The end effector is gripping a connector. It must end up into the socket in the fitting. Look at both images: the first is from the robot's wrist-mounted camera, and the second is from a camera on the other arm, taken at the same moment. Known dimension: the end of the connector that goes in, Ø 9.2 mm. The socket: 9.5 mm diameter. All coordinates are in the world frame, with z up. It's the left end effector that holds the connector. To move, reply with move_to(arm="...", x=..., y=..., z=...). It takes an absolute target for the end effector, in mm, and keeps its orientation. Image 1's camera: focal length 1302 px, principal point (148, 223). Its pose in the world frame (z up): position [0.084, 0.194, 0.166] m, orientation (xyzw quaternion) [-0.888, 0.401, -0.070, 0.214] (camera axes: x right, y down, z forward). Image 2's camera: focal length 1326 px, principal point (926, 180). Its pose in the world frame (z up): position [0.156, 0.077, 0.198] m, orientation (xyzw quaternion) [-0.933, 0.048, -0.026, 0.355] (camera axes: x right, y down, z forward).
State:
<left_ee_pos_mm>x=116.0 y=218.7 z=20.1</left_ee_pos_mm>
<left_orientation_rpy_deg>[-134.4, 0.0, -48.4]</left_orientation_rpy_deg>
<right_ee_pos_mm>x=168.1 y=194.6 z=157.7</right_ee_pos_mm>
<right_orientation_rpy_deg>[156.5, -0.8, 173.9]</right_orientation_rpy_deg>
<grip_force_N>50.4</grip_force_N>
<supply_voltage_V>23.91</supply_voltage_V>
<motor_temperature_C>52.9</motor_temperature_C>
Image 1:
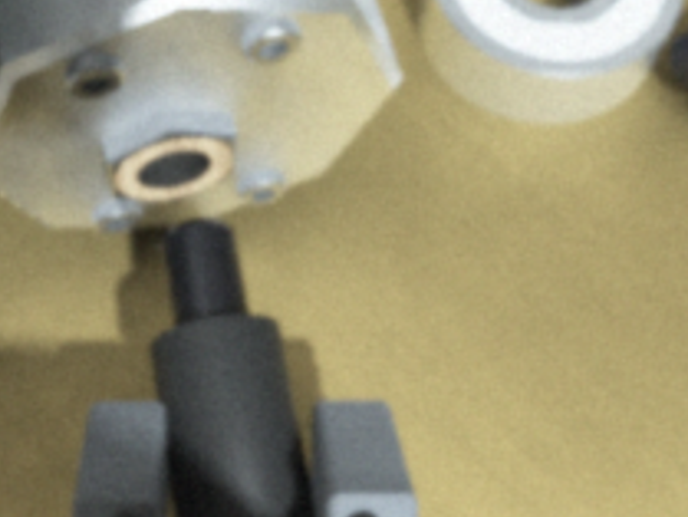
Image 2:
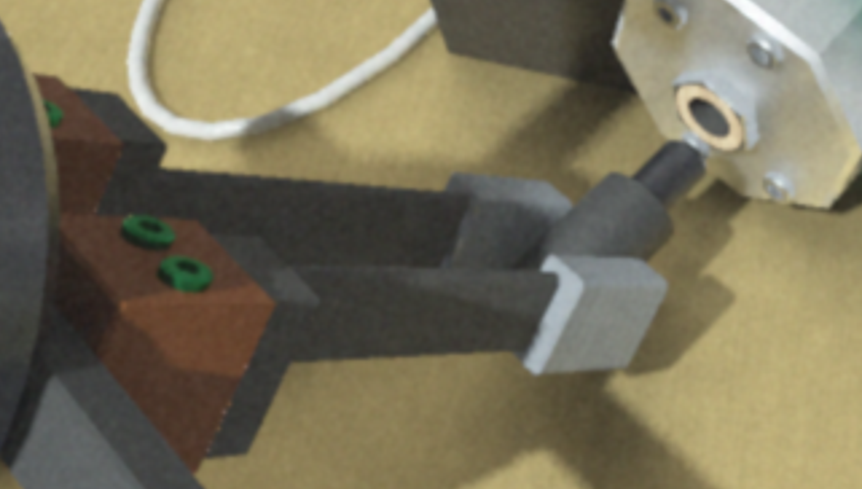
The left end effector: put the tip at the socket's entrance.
move_to(arm="left", x=119.4, y=225.1, z=22.5)
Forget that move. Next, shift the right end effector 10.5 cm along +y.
move_to(arm="right", x=168.1, y=299.6, z=157.7)
